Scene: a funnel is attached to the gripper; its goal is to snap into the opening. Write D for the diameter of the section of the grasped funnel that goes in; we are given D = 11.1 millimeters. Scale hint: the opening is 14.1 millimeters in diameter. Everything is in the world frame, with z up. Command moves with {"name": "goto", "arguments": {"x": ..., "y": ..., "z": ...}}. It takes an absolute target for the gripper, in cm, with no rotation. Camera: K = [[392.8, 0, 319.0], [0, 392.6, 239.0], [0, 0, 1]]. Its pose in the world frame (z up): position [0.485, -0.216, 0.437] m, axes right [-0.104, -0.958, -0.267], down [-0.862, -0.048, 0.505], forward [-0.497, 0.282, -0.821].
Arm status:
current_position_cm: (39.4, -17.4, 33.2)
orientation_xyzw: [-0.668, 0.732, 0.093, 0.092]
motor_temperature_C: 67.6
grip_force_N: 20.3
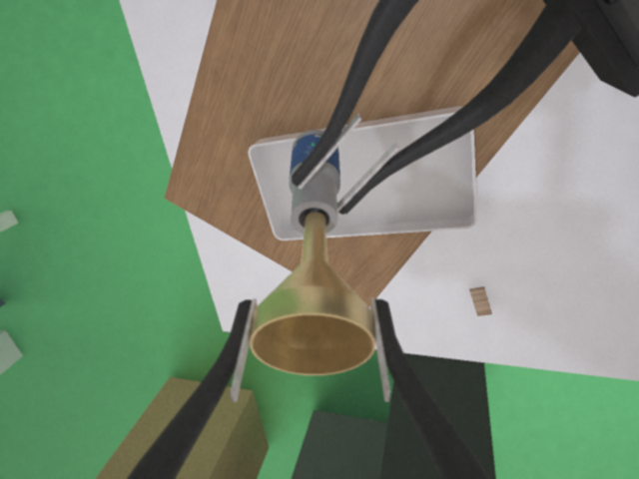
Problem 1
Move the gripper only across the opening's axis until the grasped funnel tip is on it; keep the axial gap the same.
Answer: {"name": "goto", "arguments": {"x": 39.4, "y": -17.3, "z": 33.2}}
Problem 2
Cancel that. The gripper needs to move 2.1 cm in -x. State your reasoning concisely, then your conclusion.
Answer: Now at (39.4, -17.4, 33.2)
Move by (-2.1, 0.0, 0.0)
x: 39.4 - 2.1 = 37.3
y: -17.4 + 0.0 = -17.4
z: 33.2 + 0.0 = 33.2
Answer: {"name": "goto", "arguments": {"x": 37.3, "y": -17.4, "z": 33.2}}
